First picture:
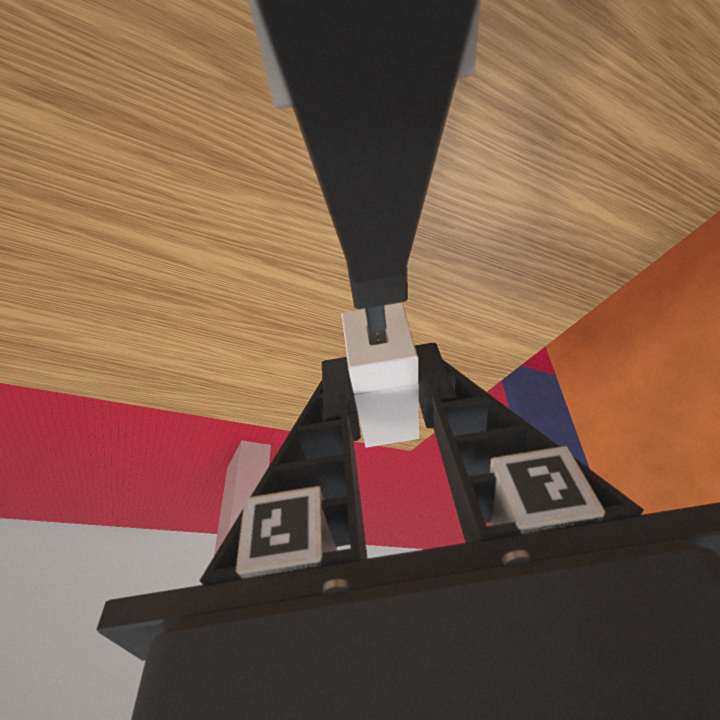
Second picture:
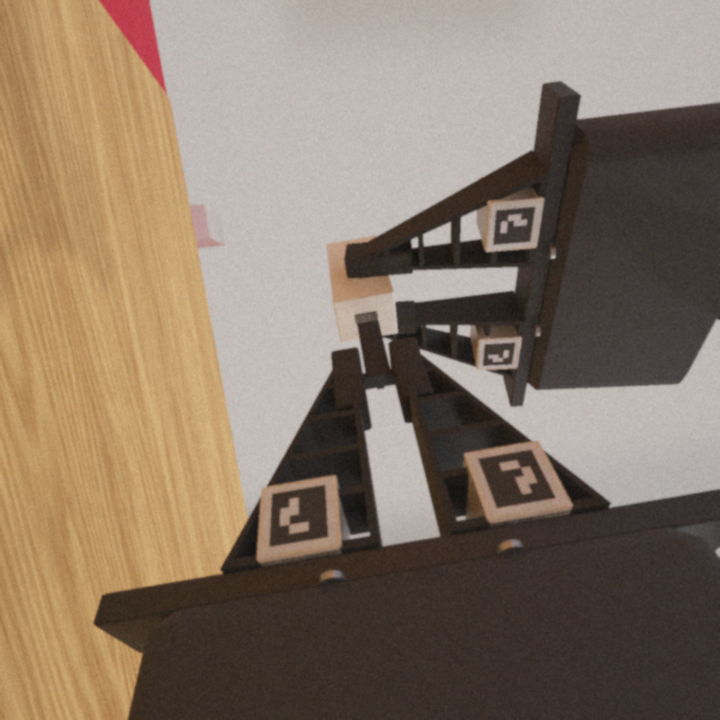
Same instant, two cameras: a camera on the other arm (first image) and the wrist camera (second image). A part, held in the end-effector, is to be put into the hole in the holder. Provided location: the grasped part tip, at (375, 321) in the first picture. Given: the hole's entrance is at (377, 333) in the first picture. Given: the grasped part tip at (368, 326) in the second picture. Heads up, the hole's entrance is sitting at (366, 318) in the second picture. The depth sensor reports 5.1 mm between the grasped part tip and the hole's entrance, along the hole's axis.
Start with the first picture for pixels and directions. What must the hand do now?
It's lined up and straight, so guide it straight in.

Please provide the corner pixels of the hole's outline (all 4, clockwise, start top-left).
(365, 324), (384, 321), (389, 342), (369, 345)

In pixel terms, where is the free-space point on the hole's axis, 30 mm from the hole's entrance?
(366, 247)

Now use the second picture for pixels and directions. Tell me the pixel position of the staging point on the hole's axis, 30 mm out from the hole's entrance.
(378, 373)

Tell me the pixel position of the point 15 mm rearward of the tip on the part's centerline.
(373, 353)

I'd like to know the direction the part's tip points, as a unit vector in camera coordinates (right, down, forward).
[-0.11, -0.66, 0.74]

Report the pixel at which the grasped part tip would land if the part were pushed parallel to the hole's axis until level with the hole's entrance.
(366, 318)

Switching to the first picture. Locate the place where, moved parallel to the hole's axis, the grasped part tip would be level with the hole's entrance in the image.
(377, 333)

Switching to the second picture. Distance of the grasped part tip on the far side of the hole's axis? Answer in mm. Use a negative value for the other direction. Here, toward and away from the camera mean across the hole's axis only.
0.0
